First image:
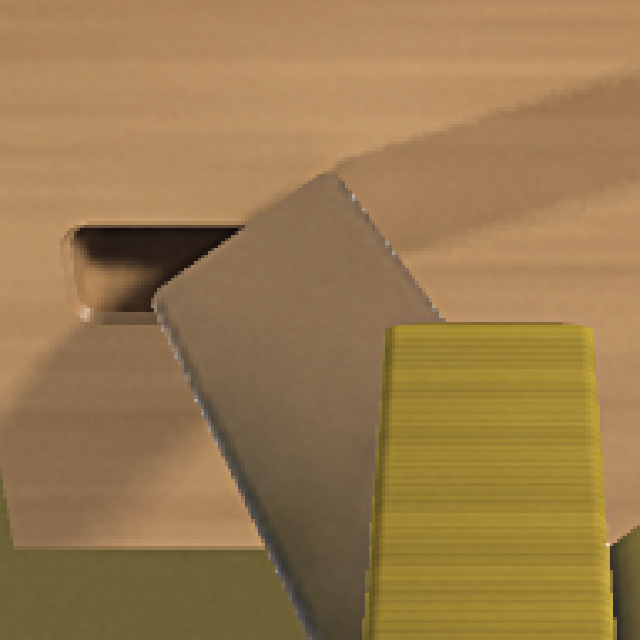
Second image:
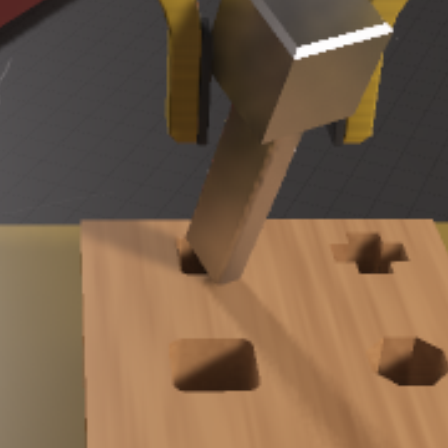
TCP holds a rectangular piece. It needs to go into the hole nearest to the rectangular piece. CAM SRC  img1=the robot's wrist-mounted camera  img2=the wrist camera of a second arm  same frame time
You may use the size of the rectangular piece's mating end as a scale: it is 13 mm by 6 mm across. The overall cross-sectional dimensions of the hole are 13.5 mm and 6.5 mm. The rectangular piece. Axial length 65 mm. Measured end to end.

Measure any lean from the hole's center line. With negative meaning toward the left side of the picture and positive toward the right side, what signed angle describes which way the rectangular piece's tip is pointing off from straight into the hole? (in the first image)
-19°

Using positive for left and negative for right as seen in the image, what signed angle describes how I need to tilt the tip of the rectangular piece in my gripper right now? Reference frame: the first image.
-19°

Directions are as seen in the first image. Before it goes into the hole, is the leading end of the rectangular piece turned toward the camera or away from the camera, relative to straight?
away

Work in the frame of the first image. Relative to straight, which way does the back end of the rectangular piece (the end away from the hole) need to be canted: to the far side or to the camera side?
Far side

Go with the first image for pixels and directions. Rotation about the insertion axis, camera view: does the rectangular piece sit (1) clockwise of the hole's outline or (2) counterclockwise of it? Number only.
2

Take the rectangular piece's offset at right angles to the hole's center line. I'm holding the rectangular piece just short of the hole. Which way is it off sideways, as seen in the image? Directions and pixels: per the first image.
Right.

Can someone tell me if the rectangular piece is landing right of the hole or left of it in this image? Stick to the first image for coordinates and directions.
It's landing right of it.

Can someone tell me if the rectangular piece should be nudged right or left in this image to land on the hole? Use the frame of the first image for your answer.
It should be nudged left.

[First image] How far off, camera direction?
4 mm too close to the camera.

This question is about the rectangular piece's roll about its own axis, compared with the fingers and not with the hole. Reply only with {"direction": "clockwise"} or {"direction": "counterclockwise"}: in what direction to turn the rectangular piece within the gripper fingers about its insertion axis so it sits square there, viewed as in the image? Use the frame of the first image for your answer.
{"direction": "clockwise"}
